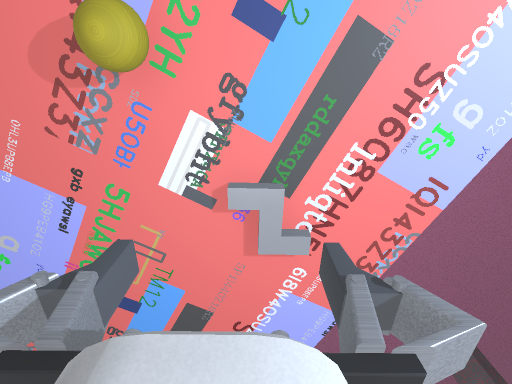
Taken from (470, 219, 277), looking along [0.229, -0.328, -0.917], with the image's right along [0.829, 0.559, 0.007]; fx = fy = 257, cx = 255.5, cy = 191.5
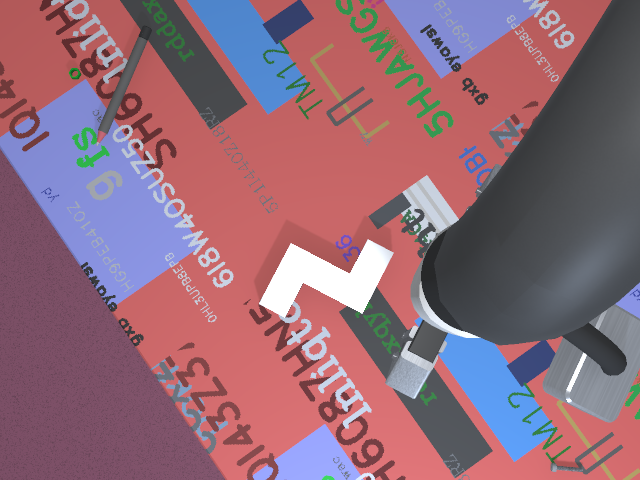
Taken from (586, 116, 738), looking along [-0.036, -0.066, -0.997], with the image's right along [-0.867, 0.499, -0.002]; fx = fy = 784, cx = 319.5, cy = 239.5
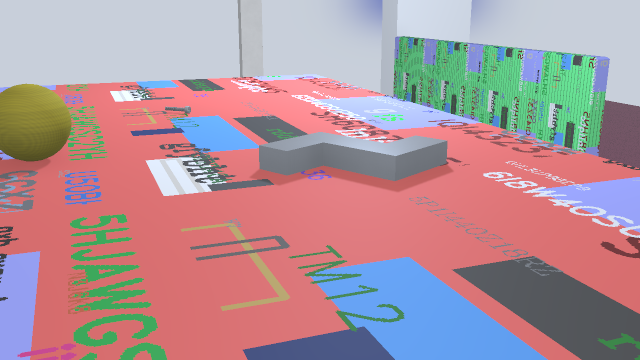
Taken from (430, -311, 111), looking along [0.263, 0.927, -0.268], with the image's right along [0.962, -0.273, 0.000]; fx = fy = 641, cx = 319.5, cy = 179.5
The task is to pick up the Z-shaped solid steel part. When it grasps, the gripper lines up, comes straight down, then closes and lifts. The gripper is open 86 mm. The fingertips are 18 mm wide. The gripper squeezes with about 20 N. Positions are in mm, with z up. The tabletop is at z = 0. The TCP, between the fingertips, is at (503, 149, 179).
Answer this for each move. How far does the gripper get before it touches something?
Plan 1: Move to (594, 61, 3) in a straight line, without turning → About 202 mm
